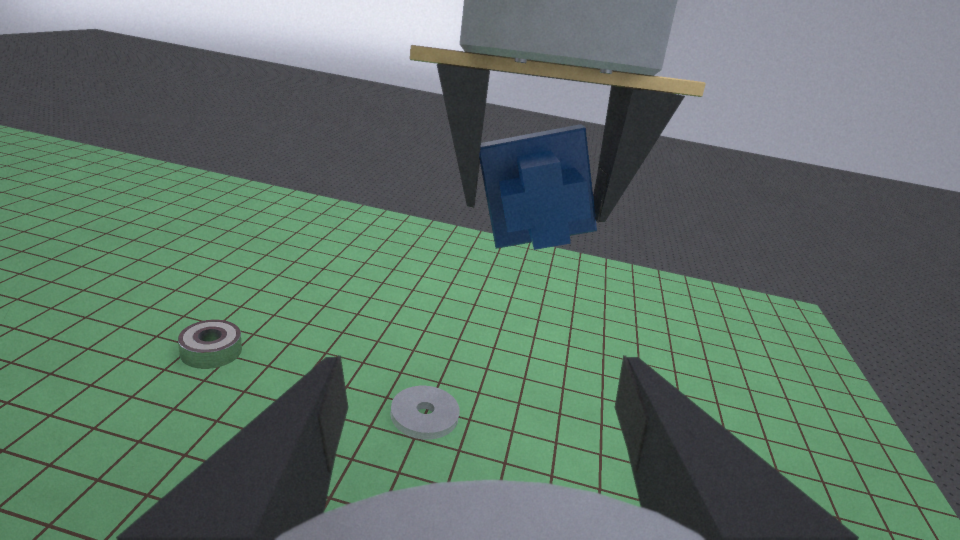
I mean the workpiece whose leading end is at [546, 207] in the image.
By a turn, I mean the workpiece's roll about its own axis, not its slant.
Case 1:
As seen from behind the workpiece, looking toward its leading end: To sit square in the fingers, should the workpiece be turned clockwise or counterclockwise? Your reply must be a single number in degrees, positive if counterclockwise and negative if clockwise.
17
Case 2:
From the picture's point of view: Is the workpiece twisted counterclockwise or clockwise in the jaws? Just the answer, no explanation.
counterclockwise
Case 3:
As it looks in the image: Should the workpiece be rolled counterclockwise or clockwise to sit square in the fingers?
clockwise
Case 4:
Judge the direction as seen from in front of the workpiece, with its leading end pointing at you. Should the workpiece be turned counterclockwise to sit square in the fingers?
no
